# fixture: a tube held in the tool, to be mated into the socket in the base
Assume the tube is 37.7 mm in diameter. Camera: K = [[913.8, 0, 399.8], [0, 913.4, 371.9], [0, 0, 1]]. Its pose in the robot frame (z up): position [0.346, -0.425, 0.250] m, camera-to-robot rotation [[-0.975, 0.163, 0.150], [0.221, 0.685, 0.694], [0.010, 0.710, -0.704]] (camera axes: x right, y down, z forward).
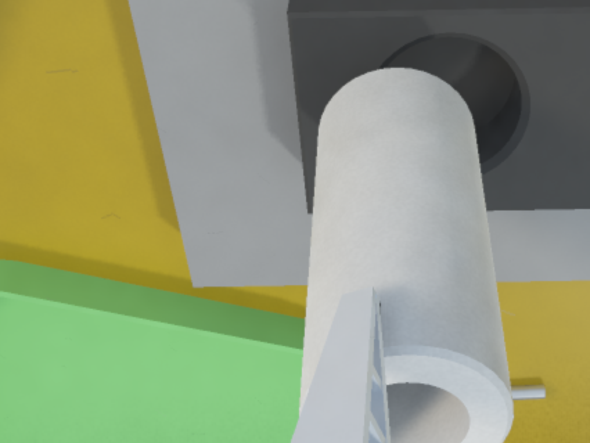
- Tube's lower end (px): (396, 139)
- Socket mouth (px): (447, 112)
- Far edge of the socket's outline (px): (449, 176)
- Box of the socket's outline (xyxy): [372, 41, 522, 176]
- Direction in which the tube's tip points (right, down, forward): [-0.02, -0.73, 0.68]
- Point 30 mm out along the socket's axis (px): (453, 179)
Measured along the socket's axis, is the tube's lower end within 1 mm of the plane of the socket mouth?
No
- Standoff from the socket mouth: 14 mm
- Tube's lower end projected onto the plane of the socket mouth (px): (396, 109)
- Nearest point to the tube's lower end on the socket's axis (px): (450, 143)
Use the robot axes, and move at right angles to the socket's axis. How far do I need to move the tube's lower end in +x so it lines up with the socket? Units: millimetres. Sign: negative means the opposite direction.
-12
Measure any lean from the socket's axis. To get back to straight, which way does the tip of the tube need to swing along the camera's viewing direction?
Away from the camera
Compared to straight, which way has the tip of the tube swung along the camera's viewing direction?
Toward the camera
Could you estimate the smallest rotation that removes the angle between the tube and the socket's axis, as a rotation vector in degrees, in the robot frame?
[2, 0, 0]
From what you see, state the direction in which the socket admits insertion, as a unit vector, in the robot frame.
[0.00, 0.00, -1.00]
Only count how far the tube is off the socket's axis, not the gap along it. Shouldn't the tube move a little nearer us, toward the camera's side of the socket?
No
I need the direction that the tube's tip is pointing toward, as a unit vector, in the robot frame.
[0.00, -0.04, -1.00]
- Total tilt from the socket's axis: 2.2°
